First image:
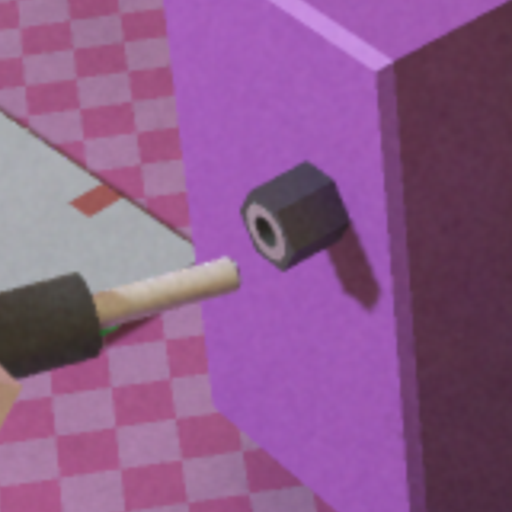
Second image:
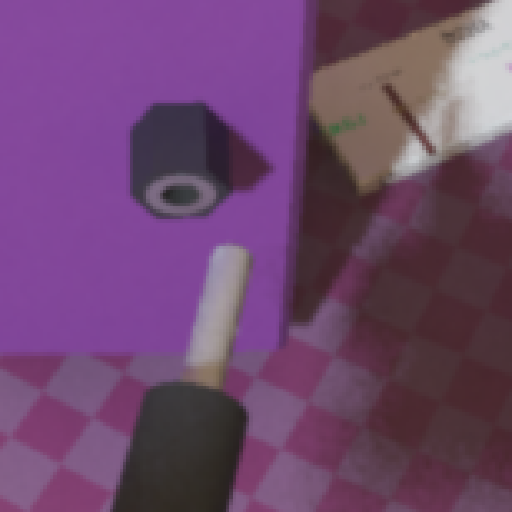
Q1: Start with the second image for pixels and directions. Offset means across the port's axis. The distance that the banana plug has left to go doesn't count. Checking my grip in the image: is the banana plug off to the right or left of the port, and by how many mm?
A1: Right, 5.1 mm
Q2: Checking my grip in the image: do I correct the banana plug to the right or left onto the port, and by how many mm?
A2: Left, 5.1 mm
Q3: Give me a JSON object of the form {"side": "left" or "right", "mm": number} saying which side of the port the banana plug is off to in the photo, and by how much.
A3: {"side": "right", "mm": 5.1}
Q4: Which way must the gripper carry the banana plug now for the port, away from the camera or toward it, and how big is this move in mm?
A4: Away from the camera, 1.4 mm.
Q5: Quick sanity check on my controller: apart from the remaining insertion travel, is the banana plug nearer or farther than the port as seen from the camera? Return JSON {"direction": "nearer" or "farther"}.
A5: {"direction": "nearer"}
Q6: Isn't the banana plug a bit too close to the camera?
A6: Yes
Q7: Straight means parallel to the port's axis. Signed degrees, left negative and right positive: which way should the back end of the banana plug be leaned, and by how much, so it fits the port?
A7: +13°
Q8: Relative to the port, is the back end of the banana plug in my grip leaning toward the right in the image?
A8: No
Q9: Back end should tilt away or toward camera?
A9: away
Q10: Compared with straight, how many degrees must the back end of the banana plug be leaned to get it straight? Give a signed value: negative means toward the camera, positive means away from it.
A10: +6°
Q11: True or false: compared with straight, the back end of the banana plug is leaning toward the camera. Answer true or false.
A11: true
